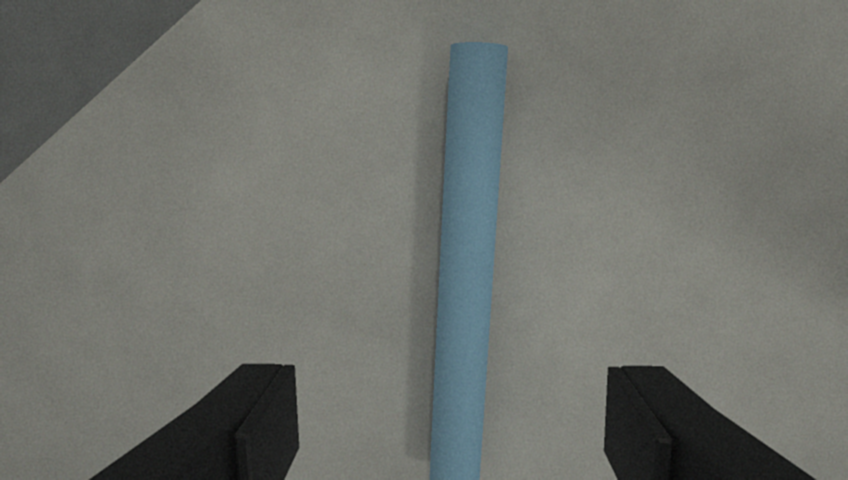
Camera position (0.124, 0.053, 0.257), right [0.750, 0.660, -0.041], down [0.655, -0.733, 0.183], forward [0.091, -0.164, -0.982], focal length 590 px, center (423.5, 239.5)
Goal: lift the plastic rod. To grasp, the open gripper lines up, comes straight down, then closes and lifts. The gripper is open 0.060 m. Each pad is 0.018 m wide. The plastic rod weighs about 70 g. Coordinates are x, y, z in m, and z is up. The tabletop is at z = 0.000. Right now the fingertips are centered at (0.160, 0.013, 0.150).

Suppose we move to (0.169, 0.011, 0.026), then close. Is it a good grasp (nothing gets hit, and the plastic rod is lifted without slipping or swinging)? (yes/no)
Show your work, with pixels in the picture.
Open fingertips: (388, 283) and (537, 283)
Their height above the table: 0.026 m
Way in: clear.
Between the pads: nothing. They close 0.003 m short of it.
Answer: no

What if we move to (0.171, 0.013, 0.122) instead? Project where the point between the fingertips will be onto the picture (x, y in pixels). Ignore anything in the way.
(482, 384)

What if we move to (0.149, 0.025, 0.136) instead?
(446, 308)
